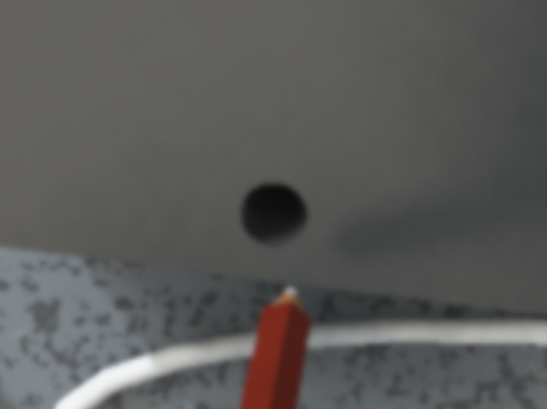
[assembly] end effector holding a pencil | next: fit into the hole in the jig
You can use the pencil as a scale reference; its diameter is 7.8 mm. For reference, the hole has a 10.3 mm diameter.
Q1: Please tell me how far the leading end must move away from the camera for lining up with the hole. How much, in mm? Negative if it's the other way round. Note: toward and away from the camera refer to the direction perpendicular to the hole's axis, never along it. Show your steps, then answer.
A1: Leading end at (291, 290), hole at (273, 214)
Gap along the axis ≈ 16.9 mm
Pushed straight in, it lands at (298, 253)
Its miss has a component of 32.7 px farther from the camera
Scale that way ≈ 6.22 px/mm
Offset = 32.7 / 6.22 = 5.3 mm
Answer: -5.3
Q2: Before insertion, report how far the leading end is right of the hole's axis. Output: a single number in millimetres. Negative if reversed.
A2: +4.8
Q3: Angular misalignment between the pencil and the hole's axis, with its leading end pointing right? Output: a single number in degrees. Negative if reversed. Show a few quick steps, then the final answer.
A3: Leading end at (291, 290)
30 mm back along its center line: (275, 371)
If it were straight, that would be at (277, 369)
The difference has a component of 2.1 px left
At about 7.87 px/mm, that's 2.1 / 7.87 = 0.3 mm
Its tail end leans asin(0.3 / 30) = 1° that way, so its leading end points right
Answer: +1
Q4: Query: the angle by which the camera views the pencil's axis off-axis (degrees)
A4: 21
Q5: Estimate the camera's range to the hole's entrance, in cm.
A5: 25.6 cm
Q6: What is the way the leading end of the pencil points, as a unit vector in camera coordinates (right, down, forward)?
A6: [-0.02, -0.38, 0.93]
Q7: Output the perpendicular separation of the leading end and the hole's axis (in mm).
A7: 7.1
